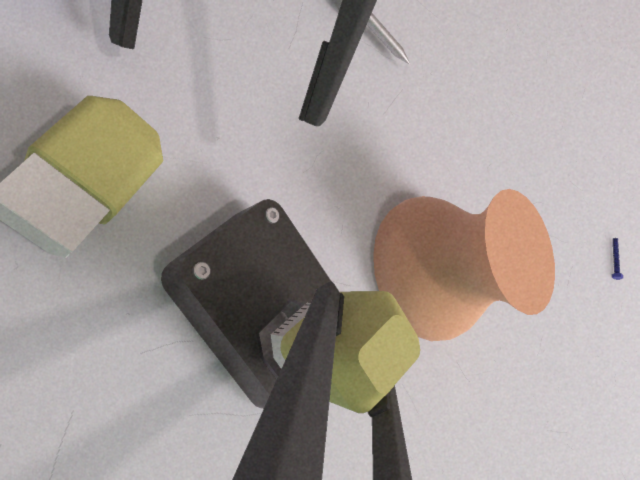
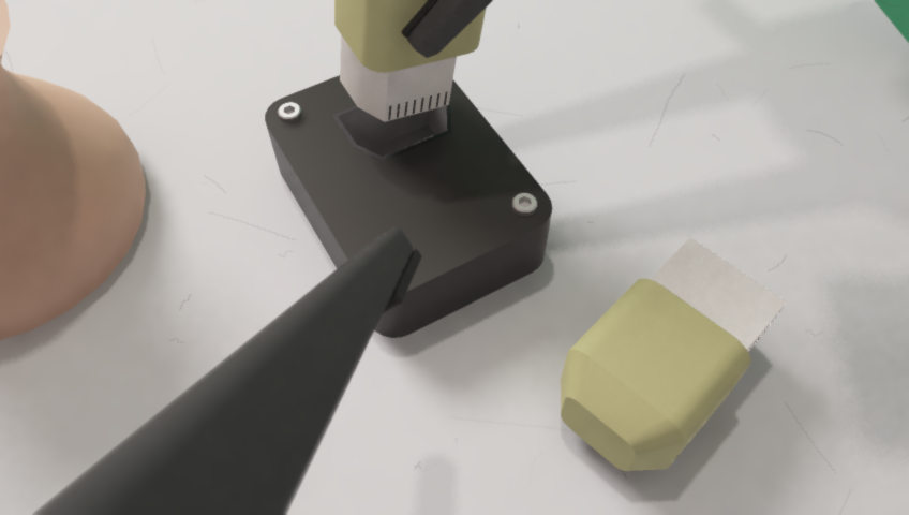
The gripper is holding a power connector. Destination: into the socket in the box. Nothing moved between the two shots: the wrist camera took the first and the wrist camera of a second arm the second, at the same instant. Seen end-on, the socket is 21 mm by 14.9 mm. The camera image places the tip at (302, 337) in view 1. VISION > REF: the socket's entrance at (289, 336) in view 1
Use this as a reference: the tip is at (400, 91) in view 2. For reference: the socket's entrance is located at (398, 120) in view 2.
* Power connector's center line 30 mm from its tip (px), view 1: (363, 348)
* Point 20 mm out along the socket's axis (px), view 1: (330, 333)
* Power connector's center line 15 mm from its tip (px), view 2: (407, 28)
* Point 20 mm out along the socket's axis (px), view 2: (392, 45)
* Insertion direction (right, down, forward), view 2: [0.01, 0.55, 0.84]
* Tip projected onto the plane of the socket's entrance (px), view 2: (403, 118)
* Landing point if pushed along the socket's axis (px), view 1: (287, 338)
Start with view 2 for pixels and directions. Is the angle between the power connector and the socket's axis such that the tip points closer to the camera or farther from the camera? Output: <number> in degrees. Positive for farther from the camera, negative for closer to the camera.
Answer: -4.0
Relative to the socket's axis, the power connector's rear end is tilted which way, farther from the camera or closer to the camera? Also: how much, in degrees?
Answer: Farther, 4.0°
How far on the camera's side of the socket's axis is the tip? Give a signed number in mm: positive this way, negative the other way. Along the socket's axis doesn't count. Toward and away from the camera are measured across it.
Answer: -0.4
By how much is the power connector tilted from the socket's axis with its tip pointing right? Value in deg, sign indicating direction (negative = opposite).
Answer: -8.3
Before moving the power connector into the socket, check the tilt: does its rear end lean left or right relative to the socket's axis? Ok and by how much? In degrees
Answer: Right, 8.3°
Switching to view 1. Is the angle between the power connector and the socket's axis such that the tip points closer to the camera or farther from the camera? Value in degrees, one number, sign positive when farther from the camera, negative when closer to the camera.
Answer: +7.1
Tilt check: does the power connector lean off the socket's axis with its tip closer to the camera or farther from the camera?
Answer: Farther
